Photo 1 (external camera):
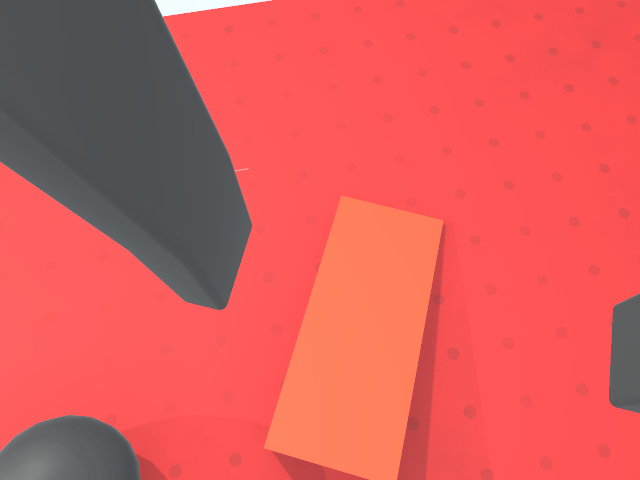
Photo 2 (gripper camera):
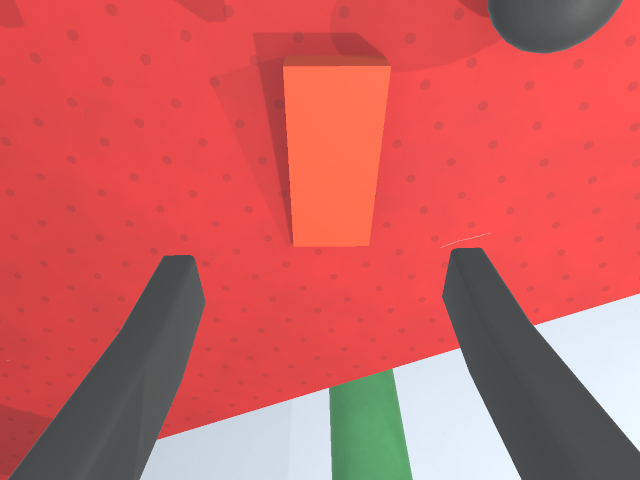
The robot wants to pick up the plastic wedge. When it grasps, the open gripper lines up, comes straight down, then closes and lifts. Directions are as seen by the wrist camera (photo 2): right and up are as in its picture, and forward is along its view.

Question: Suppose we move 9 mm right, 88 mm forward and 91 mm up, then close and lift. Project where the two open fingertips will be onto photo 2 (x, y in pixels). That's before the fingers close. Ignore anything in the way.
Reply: [267, 86] and [412, 82]

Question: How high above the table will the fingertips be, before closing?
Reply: 4 mm

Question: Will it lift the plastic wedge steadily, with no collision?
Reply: Yes.
